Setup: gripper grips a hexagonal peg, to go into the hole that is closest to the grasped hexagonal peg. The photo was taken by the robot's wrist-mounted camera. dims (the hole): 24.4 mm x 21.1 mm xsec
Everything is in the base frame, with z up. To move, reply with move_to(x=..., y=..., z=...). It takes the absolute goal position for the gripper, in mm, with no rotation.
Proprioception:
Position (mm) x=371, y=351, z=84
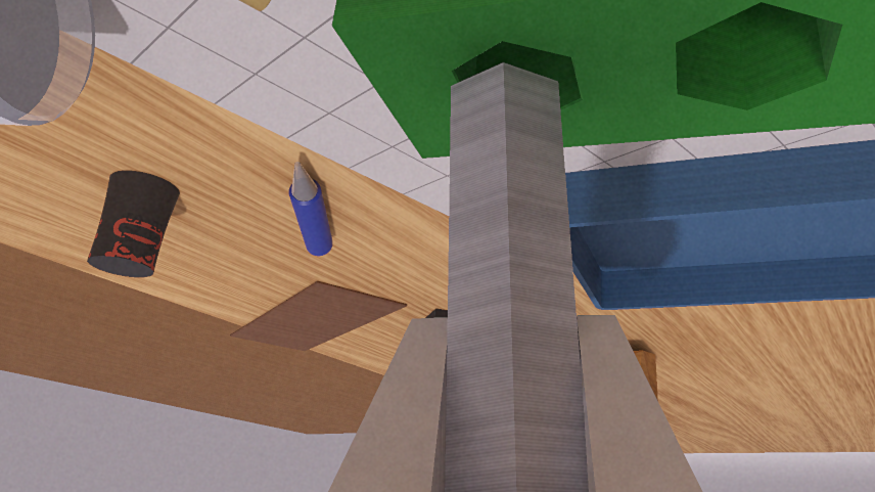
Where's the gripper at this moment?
x=371, y=351, z=84

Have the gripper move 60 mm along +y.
move_to(x=371, y=411, z=84)
